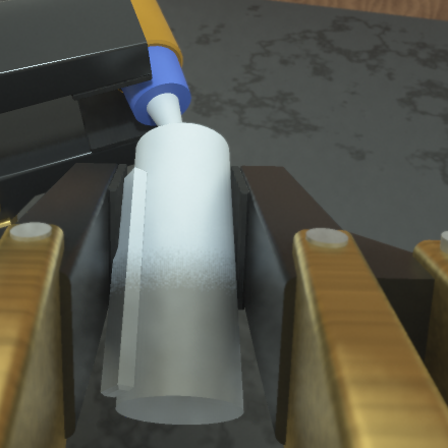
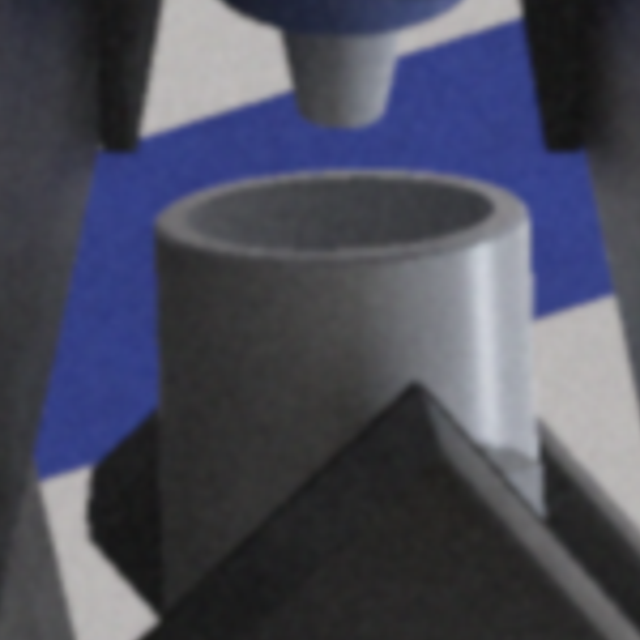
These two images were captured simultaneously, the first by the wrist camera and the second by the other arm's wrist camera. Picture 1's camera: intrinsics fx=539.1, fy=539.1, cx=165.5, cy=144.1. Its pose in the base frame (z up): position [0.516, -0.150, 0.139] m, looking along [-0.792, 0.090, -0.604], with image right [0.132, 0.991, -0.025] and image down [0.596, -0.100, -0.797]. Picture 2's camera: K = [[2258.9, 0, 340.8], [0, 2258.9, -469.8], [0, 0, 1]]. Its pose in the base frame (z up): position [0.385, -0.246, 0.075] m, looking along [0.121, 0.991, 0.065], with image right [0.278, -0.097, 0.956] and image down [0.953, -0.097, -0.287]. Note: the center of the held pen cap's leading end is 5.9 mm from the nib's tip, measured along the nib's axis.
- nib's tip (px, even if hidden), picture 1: [173, 130]
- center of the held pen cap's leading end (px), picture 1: [182, 151]
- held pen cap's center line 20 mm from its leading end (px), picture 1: [181, 241]
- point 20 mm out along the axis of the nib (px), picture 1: [206, 210]
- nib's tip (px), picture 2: [340, 106]
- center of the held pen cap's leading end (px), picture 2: [340, 210]
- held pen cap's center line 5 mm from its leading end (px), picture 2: [343, 312]
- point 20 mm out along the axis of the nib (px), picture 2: [339, 450]
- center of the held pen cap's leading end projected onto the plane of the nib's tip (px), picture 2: [340, 106]
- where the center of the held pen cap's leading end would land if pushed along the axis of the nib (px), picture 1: [173, 130]

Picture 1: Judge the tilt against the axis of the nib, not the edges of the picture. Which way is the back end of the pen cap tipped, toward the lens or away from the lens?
Toward the lens

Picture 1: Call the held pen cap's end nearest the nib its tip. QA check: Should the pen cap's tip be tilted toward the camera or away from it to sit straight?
The tip should be tilted 6° toward the camera.

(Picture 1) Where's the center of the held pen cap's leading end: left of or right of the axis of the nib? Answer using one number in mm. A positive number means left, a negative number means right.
0.0

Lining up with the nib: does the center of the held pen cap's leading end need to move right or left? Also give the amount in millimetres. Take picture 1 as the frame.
0.0 mm

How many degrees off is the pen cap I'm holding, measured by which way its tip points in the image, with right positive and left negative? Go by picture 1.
19°

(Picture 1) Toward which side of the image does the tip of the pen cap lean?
Right
